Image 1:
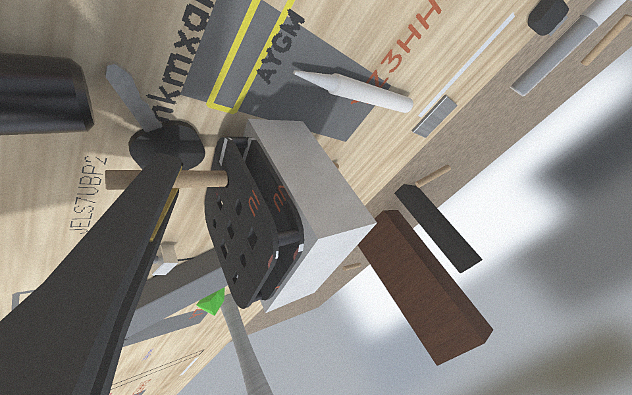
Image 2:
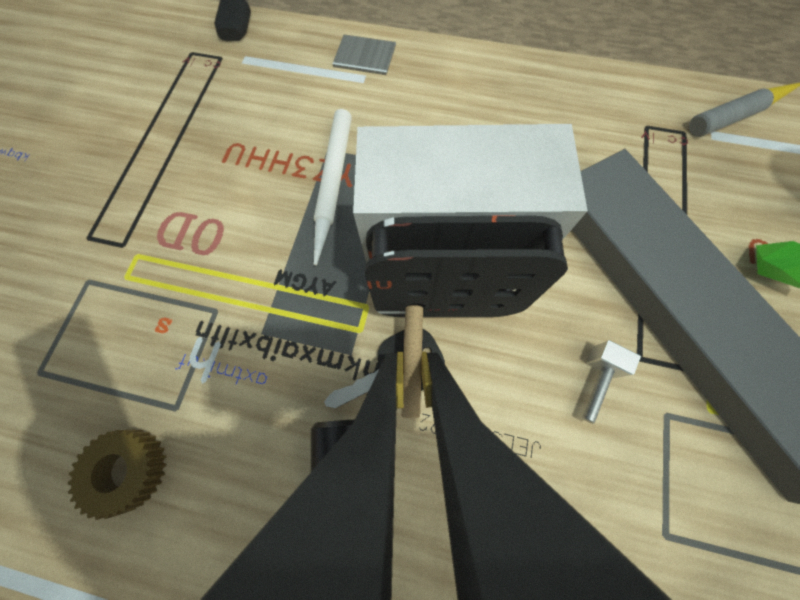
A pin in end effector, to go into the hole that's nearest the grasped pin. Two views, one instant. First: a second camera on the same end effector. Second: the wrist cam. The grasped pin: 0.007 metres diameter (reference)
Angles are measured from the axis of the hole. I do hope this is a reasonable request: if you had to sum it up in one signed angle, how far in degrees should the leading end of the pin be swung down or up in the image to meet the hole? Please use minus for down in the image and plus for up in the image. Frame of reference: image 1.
+4°
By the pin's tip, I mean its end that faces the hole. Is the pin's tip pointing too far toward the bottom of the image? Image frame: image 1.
Yes
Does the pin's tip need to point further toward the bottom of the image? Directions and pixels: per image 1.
No
